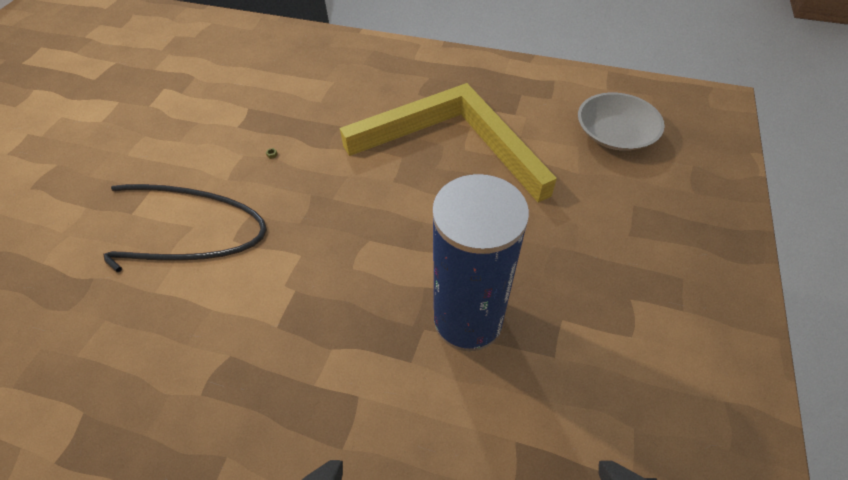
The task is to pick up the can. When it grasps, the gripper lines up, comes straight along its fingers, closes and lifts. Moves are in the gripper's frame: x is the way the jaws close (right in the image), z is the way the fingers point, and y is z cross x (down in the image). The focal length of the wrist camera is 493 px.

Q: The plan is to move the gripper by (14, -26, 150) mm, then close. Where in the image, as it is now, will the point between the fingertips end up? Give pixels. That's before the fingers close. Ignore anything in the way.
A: (475, 267)

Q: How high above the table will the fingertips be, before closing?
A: 104 mm

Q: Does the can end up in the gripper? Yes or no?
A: No
